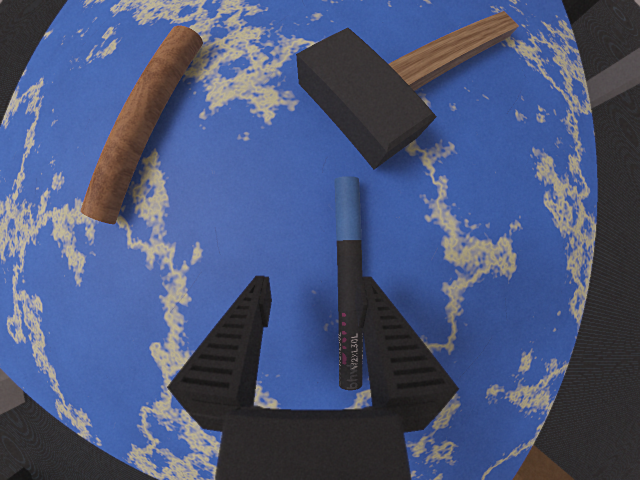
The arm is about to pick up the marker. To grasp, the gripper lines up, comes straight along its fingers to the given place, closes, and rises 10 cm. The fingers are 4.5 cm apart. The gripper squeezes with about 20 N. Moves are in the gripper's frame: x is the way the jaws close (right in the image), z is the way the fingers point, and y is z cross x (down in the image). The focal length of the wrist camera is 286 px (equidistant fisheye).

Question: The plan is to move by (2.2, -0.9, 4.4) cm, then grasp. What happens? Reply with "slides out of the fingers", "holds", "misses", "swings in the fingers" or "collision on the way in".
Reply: holds

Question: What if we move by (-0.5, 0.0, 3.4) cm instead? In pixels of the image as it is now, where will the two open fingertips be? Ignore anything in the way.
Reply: (268, 251) and (341, 251)

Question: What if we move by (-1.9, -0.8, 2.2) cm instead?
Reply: (242, 252) and (320, 253)

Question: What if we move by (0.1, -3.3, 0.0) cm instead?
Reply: (266, 235) and (364, 236)
